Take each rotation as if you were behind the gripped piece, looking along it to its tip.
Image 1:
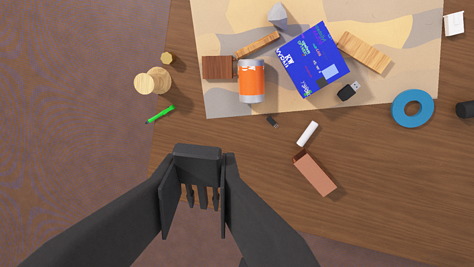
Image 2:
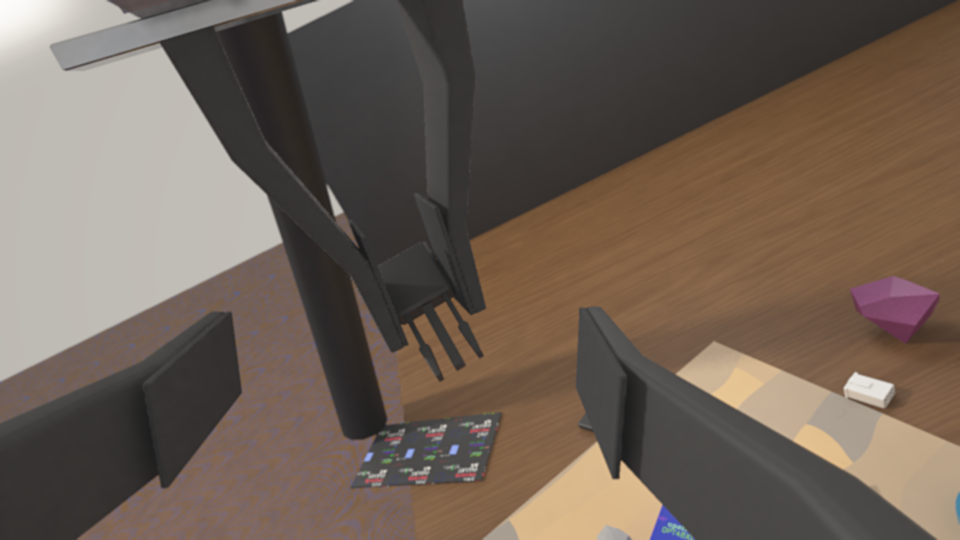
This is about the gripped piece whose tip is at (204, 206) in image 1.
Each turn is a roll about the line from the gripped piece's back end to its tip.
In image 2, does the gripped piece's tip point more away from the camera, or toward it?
Toward
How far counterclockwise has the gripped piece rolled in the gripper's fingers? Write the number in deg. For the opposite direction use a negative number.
-9
